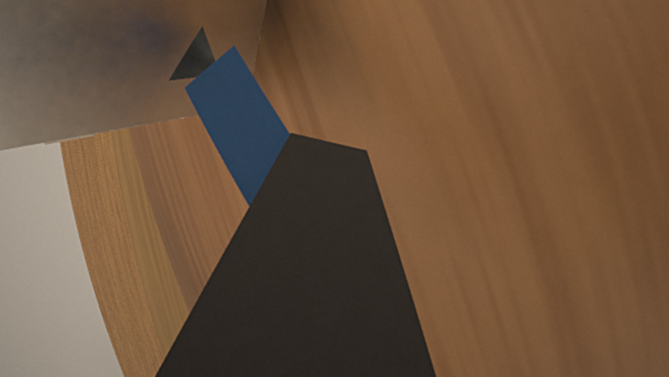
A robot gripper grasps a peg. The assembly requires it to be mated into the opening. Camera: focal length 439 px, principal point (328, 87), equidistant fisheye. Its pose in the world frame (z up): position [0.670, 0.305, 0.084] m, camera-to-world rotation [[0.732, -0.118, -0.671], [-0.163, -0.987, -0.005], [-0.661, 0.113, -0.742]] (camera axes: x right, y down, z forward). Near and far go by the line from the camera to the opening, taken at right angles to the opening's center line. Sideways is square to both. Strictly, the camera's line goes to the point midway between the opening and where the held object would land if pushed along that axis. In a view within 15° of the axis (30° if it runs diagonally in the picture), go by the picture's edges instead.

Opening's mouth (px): (197, 60)
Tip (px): (218, 72)
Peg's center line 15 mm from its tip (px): (250, 126)
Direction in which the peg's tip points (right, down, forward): [-0.54, -0.75, 0.37]
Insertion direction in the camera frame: [-0.72, -0.39, 0.58]

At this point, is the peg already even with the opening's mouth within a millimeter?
No
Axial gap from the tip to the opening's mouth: 11.6 mm
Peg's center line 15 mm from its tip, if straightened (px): (261, 99)
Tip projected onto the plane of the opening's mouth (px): (192, 54)

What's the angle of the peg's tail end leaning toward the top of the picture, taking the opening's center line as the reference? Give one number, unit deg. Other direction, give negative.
-22.4

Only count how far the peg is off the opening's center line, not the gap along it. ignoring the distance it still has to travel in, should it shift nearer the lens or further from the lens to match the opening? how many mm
further from the lens, 2.3 mm

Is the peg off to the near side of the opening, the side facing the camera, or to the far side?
near

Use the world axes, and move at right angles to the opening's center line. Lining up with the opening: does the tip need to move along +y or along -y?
-y

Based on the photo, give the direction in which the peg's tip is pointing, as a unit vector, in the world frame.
[-0.56, 0.83, -0.01]

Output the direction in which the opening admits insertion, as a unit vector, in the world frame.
[-0.87, 0.49, 0.00]

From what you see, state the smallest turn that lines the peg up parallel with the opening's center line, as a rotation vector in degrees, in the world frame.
[0, 0, 27]

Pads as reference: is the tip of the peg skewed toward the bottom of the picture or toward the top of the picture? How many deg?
26.7° up

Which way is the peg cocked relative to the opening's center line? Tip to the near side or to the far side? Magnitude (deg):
14.6° to the near side

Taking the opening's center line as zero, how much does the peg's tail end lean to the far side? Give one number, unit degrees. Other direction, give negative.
14.6
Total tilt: 26.5°
